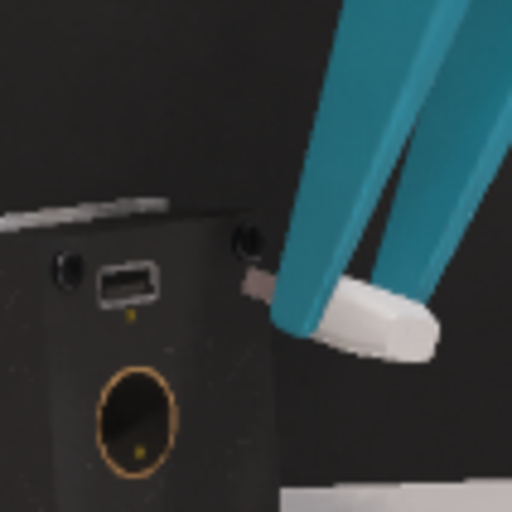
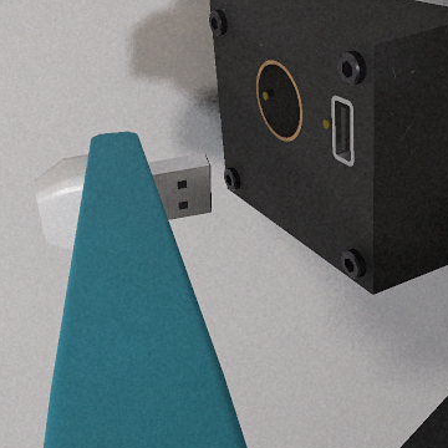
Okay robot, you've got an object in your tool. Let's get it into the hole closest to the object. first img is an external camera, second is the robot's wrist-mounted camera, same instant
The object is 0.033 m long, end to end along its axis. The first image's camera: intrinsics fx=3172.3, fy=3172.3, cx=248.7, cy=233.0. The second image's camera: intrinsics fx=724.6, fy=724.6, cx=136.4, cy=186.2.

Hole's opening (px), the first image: (127, 284)
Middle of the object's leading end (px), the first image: (267, 283)
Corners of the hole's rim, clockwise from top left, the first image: (100, 274), (151, 266), (153, 294), (102, 303)
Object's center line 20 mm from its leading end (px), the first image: (353, 315)
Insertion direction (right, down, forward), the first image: [-0.73, -0.01, 0.69]
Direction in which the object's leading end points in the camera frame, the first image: [-0.71, -0.26, 0.66]
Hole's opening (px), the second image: (342, 131)
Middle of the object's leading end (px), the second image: (208, 182)
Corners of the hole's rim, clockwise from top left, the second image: (334, 99), (350, 105), (350, 162), (335, 154)
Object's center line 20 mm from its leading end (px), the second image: (108, 200)
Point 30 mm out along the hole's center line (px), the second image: (216, 170)
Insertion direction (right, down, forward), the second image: [0.91, -0.28, 0.29]
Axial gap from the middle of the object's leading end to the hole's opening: 32.3 mm
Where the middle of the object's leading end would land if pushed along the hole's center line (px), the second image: (345, 139)
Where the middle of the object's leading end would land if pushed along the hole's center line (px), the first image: (134, 279)
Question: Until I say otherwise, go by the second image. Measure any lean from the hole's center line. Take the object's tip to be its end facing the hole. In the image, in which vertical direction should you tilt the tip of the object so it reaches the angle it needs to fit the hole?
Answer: Up
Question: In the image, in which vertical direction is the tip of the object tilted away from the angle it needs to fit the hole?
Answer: Down
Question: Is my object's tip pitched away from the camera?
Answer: No.
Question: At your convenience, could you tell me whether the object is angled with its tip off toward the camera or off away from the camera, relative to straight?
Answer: Toward
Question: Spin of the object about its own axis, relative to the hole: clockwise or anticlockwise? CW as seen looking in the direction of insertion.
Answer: Clockwise
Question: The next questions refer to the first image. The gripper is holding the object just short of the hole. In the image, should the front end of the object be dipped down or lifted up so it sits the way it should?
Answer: down
